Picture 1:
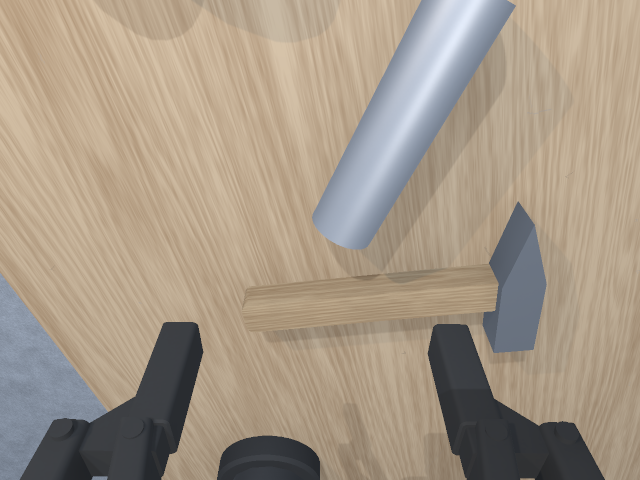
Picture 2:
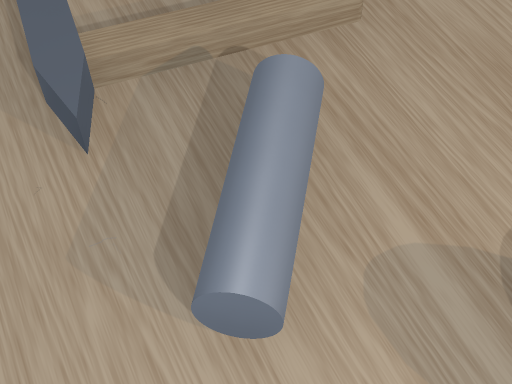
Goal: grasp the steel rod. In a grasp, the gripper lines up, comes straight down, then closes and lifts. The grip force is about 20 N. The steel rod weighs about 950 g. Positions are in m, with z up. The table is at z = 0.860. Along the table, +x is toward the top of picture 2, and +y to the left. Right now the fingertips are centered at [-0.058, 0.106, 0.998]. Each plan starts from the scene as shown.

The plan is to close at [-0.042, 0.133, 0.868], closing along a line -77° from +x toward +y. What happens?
It swings in the fingers, since they grip too far from its center of mass.

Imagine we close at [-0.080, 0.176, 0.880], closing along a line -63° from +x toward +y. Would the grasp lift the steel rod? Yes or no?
No

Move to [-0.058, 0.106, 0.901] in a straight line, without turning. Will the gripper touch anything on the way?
No.
